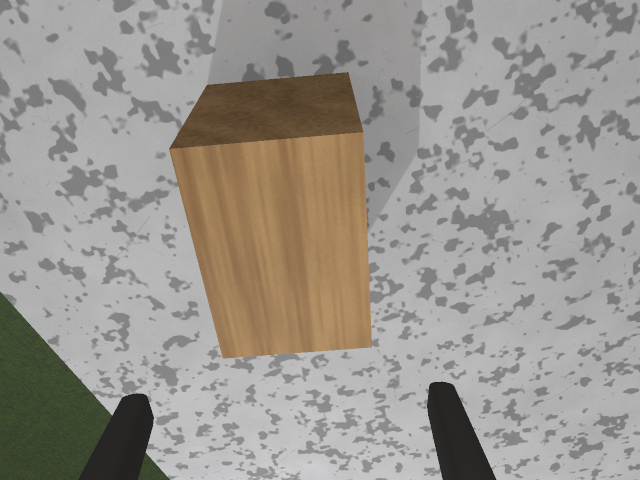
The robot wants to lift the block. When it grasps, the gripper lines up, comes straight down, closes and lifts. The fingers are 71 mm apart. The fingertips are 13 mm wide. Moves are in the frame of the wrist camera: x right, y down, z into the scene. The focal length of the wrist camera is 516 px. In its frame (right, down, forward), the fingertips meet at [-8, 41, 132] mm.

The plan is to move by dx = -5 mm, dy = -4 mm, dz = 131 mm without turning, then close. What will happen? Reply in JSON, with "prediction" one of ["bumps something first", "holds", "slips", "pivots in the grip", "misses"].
{"prediction": "misses"}

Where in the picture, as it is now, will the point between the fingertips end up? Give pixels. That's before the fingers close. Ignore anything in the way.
[295, 313]

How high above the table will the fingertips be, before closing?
31 mm

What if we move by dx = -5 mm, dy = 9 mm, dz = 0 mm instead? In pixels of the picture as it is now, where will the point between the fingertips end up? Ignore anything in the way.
[267, 438]

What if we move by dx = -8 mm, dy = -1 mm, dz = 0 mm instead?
[257, 395]

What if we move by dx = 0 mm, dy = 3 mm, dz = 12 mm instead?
[291, 398]

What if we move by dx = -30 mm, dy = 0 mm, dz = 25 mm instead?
[194, 376]

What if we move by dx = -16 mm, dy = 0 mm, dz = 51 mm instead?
[253, 356]

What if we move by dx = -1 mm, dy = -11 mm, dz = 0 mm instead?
[285, 357]
